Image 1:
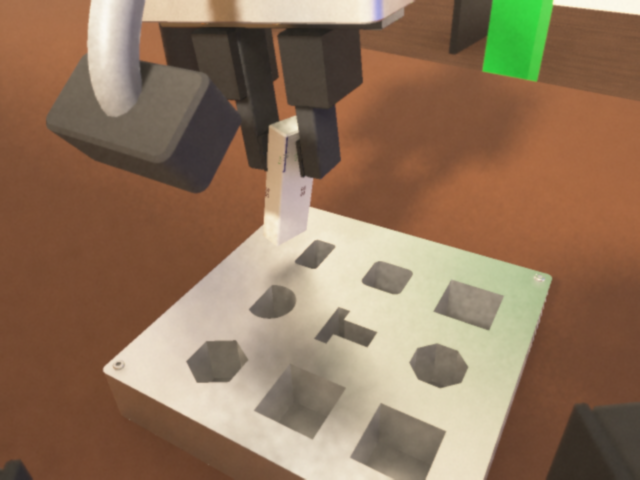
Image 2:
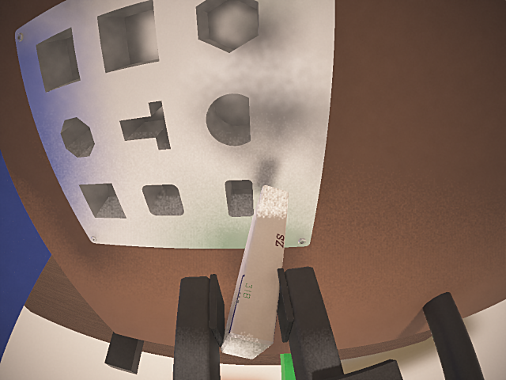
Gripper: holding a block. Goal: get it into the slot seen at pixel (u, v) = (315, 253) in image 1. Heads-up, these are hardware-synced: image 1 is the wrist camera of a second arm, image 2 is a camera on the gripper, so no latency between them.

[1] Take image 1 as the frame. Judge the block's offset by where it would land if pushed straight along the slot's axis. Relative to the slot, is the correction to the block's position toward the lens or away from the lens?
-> Toward the lens

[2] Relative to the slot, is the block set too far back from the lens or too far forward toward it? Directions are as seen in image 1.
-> Too far back from the lens, 3.4 mm.

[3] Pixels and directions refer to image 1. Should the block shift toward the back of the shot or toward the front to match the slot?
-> Toward the front

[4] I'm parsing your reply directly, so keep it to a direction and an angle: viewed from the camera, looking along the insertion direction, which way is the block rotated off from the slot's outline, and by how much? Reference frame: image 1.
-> clockwise 15°

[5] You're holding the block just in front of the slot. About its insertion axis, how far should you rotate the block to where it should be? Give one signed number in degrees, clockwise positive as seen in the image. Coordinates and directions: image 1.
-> -15°

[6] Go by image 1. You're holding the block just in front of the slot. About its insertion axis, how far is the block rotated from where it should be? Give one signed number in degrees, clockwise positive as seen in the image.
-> +15°

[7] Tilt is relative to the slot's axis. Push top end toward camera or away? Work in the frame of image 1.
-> away

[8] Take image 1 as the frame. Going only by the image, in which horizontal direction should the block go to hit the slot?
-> Rightward

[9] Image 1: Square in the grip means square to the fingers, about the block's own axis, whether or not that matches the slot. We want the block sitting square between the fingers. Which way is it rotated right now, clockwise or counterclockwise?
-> Right now it's rotated clockwise, by 15°.

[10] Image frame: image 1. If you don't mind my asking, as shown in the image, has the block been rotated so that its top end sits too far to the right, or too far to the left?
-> Its top end sits 8° too far to the right.
